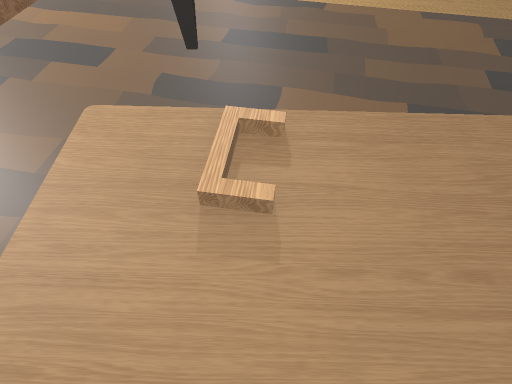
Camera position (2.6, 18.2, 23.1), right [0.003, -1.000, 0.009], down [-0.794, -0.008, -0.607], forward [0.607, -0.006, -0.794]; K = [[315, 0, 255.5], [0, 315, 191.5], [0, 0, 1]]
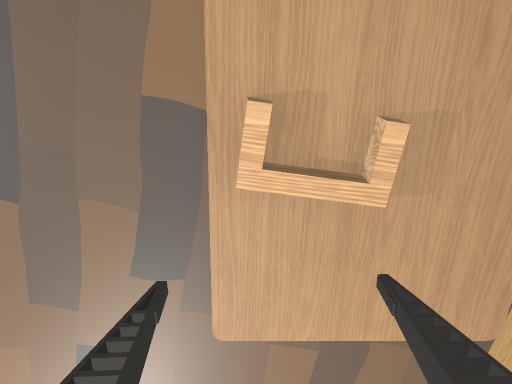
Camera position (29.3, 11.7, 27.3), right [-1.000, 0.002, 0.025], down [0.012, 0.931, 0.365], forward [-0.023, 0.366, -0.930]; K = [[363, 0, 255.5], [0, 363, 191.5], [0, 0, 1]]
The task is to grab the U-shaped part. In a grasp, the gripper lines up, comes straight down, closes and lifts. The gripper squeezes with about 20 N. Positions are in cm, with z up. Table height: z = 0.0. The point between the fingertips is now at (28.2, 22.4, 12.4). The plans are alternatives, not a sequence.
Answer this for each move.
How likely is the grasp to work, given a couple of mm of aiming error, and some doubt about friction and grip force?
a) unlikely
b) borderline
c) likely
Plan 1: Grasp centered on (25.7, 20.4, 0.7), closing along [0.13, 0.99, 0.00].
c
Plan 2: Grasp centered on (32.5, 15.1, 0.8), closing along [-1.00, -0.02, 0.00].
b
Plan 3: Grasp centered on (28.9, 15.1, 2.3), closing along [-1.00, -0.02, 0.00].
a
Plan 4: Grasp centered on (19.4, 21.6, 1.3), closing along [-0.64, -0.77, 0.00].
a
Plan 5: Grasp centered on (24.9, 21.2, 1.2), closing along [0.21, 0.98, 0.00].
c
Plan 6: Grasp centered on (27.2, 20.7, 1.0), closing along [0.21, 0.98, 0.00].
c
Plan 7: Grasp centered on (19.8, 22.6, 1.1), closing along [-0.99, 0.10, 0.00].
a
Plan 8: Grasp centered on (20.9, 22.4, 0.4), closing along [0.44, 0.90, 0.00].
a
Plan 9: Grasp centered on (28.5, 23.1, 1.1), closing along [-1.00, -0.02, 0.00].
a
